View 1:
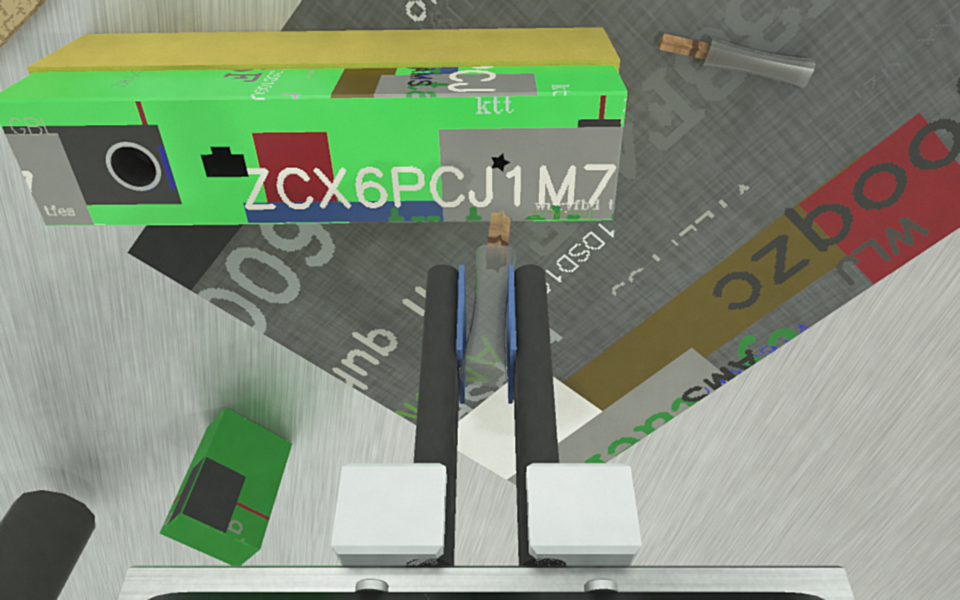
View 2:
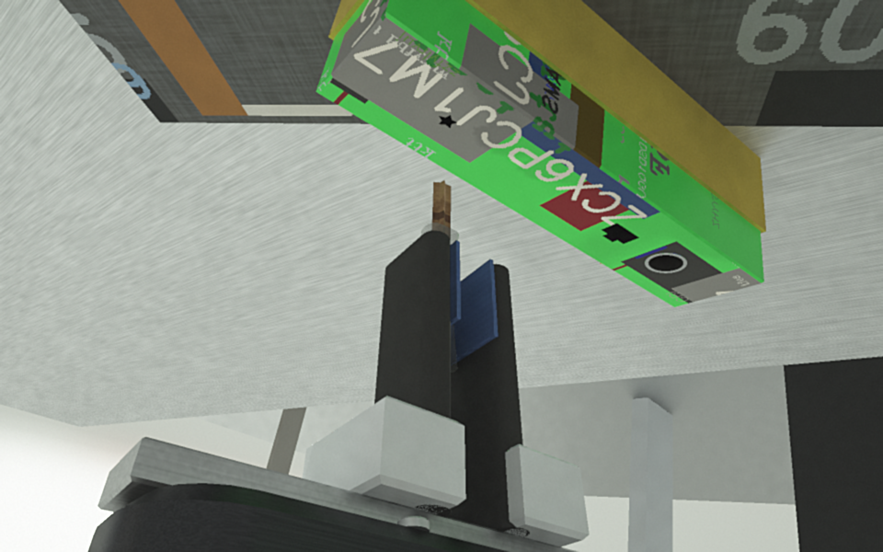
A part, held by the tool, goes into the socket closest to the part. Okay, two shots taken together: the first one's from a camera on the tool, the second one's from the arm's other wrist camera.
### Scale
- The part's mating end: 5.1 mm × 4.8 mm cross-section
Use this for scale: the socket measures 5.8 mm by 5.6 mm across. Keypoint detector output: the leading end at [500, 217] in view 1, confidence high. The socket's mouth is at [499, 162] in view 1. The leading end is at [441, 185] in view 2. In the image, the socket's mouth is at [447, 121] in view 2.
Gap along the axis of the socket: 24.6 mm
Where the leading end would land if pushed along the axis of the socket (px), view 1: [498, 174]
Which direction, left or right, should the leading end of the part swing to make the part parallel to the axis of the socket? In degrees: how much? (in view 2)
Right, 8°
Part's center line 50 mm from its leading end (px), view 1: [483, 367]
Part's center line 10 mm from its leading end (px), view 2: [440, 215]
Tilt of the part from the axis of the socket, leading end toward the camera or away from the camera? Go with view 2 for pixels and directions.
Away
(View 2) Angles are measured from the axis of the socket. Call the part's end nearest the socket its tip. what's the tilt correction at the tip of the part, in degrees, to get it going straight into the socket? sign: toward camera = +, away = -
+4°
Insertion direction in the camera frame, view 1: [0.00, -0.59, 0.81]
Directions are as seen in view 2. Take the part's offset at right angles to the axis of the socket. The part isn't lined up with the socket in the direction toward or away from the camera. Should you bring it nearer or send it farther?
Farther
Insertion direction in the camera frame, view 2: [0.16, -0.88, 0.45]
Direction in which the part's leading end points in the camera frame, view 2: [0.02, -0.86, 0.51]
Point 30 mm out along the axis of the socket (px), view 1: [501, 214]
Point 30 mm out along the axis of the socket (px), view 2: [429, 206]
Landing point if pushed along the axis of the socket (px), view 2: [455, 115]
